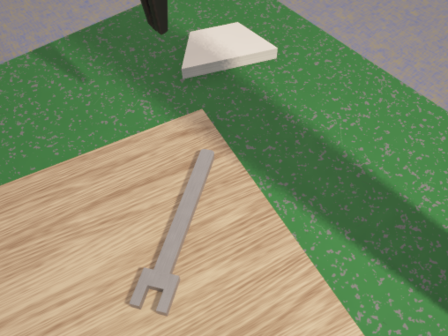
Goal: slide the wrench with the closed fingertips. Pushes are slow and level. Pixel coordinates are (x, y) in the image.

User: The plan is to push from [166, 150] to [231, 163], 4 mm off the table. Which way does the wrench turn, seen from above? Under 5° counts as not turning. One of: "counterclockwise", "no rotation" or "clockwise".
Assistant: clockwise
